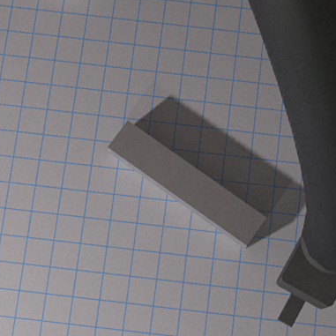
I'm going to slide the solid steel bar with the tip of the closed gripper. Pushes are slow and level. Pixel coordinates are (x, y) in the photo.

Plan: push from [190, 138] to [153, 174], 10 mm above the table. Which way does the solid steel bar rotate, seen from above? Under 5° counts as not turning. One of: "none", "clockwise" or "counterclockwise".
counterclockwise
